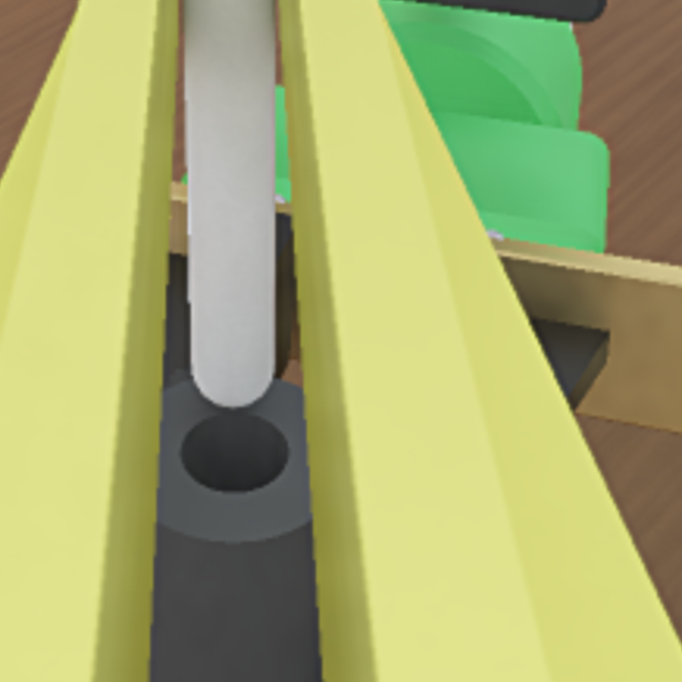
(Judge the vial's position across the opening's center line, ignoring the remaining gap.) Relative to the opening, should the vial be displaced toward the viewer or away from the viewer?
Toward the viewer
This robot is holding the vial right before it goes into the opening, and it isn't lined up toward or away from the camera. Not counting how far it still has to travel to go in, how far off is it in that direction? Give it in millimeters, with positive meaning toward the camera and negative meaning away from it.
-7.4 mm
